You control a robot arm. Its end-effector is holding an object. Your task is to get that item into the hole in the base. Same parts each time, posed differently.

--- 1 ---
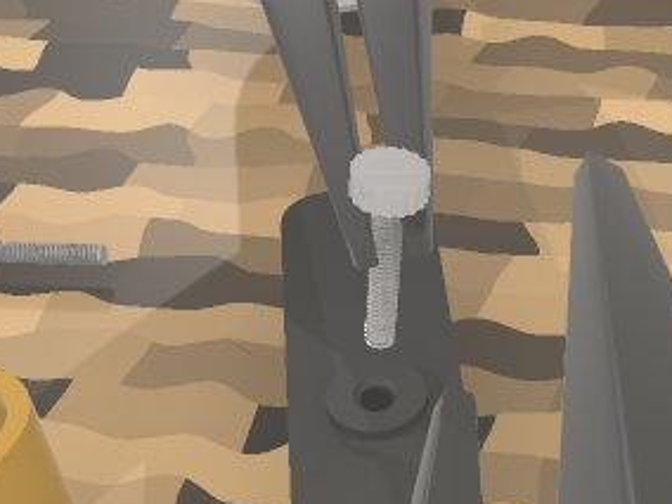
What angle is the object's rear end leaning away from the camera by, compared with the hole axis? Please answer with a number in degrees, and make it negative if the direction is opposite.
0
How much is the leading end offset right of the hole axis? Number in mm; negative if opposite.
1.5
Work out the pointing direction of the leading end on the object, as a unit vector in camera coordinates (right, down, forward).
[-0.12, 0.72, 0.68]

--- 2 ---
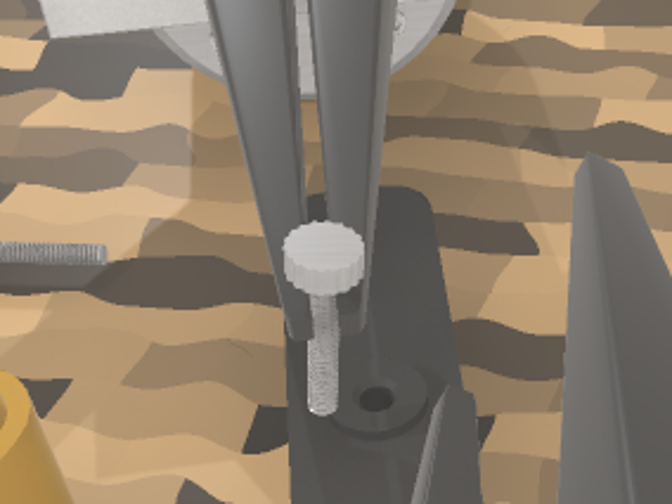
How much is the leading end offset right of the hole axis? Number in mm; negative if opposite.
-7.4
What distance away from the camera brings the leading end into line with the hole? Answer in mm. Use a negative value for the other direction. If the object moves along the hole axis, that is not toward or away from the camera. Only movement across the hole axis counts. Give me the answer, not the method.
4.3
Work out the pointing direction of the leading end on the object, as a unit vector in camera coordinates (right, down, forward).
[-0.11, 0.71, 0.69]

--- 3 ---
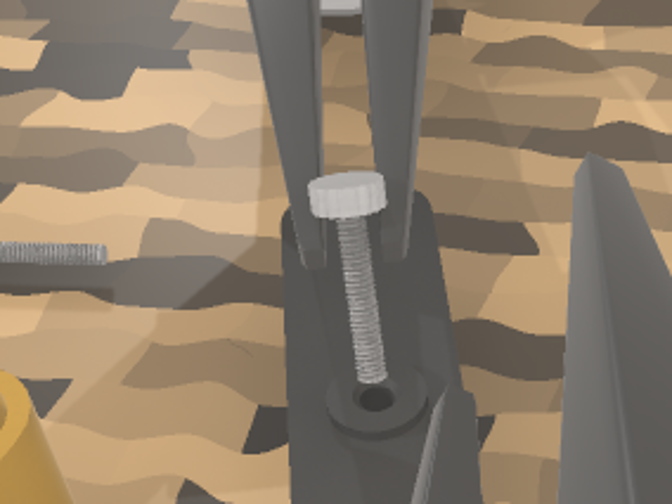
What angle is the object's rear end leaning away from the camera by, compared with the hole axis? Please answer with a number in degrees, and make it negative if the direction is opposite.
23
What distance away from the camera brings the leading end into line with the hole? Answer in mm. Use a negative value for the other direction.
1.9
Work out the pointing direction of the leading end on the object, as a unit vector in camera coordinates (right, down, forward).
[0.08, 0.92, 0.38]

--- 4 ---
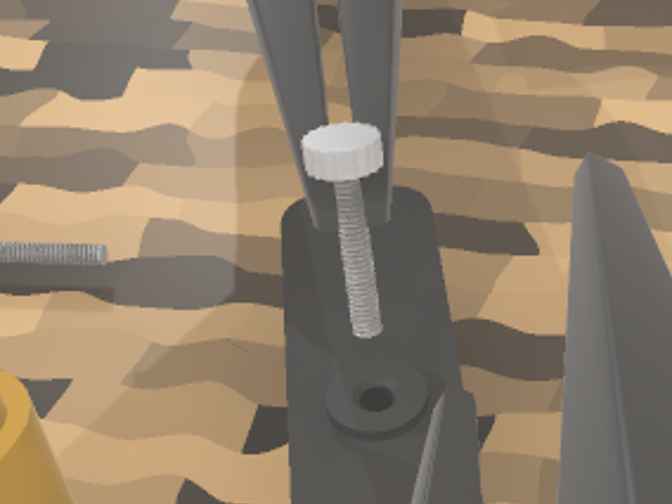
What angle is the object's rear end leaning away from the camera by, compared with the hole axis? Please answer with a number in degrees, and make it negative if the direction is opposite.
12
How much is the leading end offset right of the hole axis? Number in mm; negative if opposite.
0.0
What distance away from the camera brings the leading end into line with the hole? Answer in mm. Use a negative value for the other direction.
-0.4
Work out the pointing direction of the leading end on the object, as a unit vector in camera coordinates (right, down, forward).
[0.05, 0.84, 0.54]

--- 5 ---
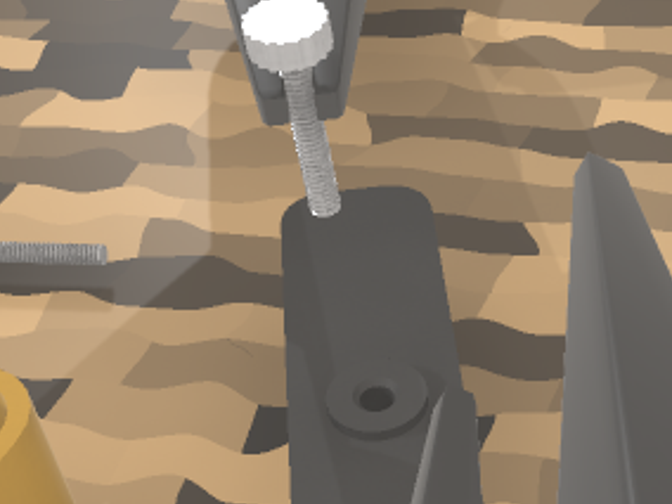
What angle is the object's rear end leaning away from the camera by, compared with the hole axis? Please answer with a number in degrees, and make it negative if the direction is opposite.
-3
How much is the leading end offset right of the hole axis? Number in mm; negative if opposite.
-2.8
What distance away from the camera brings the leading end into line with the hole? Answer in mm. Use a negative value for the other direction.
-5.7
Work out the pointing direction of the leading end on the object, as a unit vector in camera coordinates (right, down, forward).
[0.05, 0.66, 0.75]

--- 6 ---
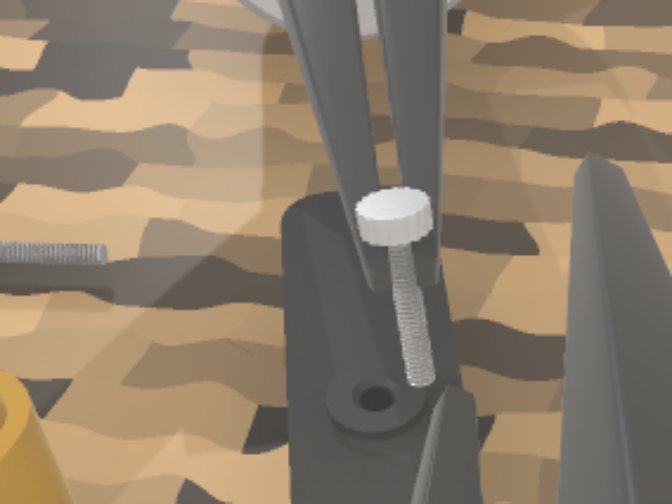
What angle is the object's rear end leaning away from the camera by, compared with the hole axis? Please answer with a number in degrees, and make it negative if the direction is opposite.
12
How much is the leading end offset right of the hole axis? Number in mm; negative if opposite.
6.5
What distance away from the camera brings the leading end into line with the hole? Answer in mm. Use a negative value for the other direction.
-1.2
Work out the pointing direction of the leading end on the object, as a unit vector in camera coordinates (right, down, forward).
[0.10, 0.83, 0.55]

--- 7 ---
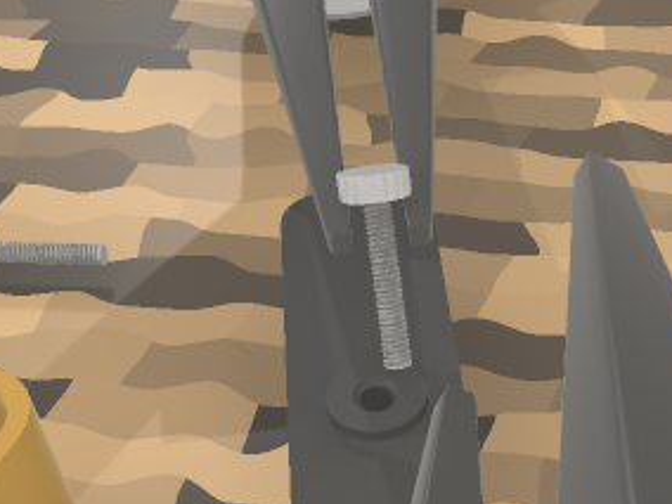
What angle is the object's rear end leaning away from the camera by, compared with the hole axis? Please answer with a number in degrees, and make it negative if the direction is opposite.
27
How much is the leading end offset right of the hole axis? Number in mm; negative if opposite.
3.5
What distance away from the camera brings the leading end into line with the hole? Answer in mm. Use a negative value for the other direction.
-2.3
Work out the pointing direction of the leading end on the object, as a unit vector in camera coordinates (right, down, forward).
[0.10, 0.94, 0.31]

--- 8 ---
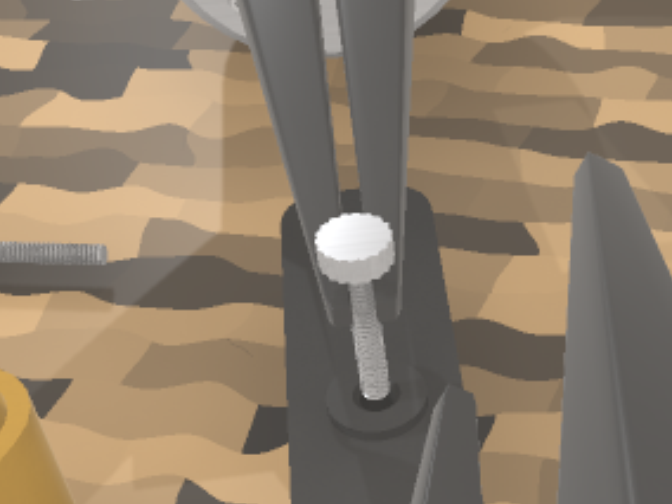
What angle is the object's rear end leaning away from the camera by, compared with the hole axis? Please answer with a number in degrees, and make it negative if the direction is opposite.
0
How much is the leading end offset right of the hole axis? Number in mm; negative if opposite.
0.0
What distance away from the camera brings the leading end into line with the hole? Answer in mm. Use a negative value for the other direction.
0.0
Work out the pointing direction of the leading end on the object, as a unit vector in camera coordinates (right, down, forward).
[0.02, 0.70, 0.71]
